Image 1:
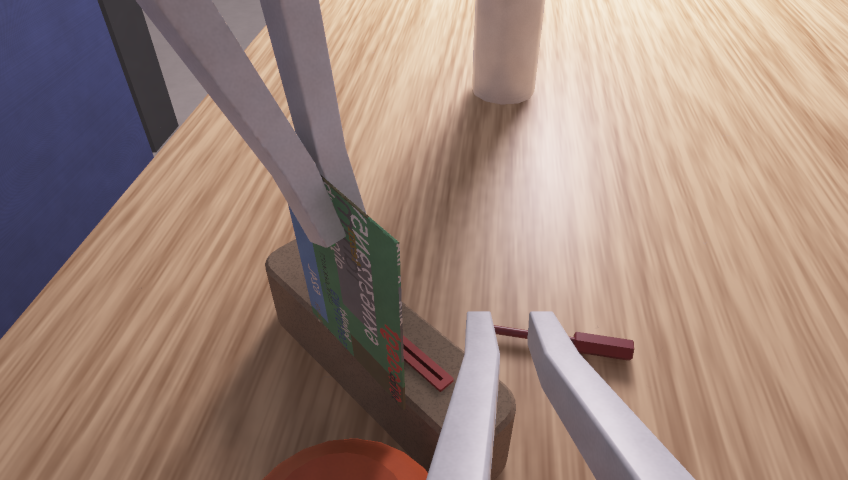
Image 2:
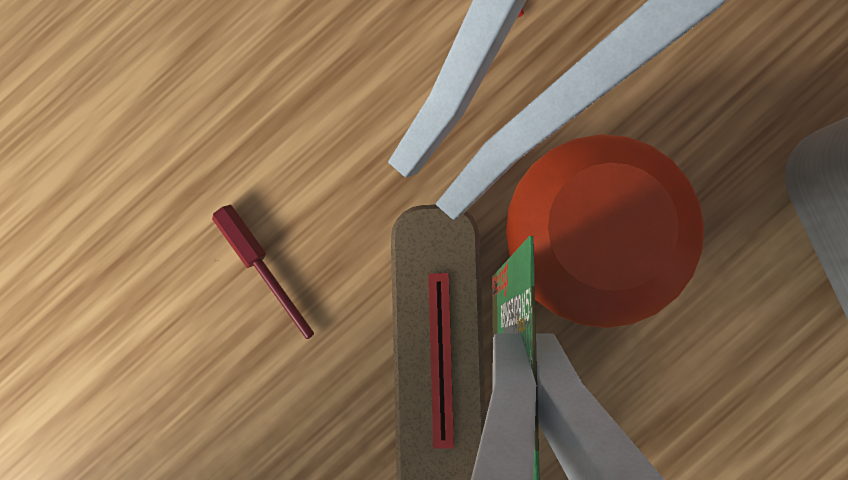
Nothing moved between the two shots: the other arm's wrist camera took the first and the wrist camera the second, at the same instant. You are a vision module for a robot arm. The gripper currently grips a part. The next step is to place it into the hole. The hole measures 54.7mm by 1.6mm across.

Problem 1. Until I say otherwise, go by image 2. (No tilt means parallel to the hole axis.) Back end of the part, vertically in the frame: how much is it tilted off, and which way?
5°, up
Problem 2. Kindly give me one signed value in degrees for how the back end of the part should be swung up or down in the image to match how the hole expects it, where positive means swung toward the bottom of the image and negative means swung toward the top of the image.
+5°
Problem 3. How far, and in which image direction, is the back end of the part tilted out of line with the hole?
4° to the right
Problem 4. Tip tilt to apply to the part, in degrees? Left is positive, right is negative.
-4°
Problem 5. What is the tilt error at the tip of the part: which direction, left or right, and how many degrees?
Left, 4°
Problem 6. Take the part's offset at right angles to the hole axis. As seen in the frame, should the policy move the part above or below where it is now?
Below
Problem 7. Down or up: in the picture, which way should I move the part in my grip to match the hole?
down
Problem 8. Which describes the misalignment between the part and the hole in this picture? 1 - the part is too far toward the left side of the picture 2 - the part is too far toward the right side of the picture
2
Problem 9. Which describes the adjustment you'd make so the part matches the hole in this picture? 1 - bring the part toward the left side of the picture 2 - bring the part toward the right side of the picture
1
